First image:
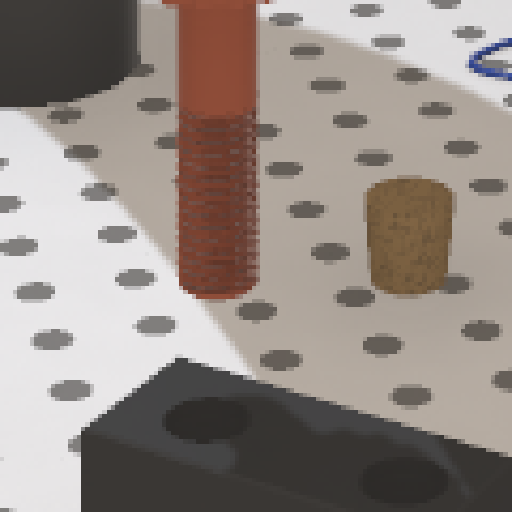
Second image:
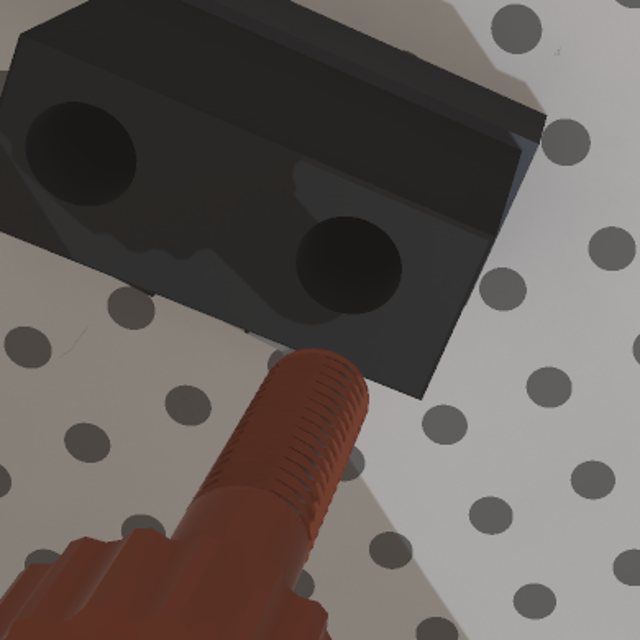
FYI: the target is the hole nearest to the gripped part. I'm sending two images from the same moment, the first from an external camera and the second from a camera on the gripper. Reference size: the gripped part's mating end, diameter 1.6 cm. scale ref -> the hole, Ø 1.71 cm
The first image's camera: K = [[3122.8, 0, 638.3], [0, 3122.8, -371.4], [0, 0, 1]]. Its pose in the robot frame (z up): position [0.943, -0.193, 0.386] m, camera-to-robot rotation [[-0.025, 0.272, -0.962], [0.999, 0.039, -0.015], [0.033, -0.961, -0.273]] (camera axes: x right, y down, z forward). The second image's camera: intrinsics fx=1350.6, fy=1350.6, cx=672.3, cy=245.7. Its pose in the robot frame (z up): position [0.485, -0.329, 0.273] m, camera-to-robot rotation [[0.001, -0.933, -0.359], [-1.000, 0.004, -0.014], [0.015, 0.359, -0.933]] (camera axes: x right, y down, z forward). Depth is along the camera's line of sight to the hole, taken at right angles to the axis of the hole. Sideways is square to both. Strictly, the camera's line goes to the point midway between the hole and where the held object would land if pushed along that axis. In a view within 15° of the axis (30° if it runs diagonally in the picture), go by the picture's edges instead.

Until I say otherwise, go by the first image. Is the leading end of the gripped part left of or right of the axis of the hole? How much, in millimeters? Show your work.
Tip at [218, 282], hole at [207, 419]
Gap along the axis ≈ 23.9 mm
Pushed straight in, it lands at [218, 391]
Its miss has a component of 11.5 px right
Scale that way ≈ 5.15 px/mm
Offset = 11.5 / 5.15 = 2.2 mm
So: right, 2.2 mm
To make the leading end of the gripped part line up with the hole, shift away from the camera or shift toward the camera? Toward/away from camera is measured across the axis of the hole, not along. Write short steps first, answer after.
The first image: tip at [218, 282], hole at [207, 419]
The second image: tip at [317, 393], hole at [348, 266]
Let g be the gap along the axis, d the offset away from the first image's camera, and s the offset to the right in the first image
s ≈ 2.2 mm
In the first image it looks 26.0 mm out along the axis: 0.87 g + 0.5 d = 26.0
In the second image it looks 5.1 mm across the axis (right is positive): 0.64 d - 0.76 s = 5.1
Solving: g = 23.8 mm, d = 10.6 mm
So: toward
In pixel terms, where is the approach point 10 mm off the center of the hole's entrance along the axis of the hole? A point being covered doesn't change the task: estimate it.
[207, 373]
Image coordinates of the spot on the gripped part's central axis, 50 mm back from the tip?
[217, 46]
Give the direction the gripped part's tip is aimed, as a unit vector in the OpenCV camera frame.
[-0.03, 0.96, 0.27]
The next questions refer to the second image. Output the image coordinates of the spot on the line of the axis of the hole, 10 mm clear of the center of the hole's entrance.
[335, 290]
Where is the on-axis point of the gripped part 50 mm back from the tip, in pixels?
[216, 596]
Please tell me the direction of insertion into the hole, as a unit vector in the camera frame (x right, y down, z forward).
[-0.01, -0.36, 0.93]
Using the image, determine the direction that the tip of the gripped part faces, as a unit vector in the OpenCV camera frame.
[-0.01, -0.36, 0.93]
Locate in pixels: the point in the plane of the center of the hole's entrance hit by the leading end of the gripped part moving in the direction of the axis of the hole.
[351, 326]
